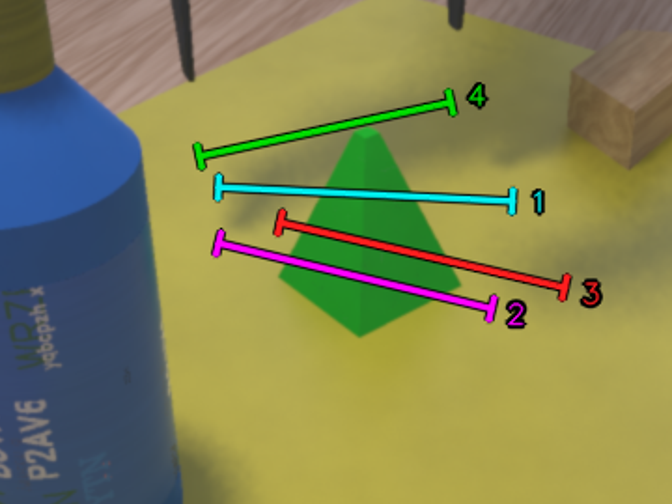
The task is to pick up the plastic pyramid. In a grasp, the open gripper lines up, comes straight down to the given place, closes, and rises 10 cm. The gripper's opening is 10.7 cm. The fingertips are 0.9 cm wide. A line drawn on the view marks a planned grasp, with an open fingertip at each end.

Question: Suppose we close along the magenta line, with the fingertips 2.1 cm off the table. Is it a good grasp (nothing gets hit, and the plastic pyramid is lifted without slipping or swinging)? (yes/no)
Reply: no
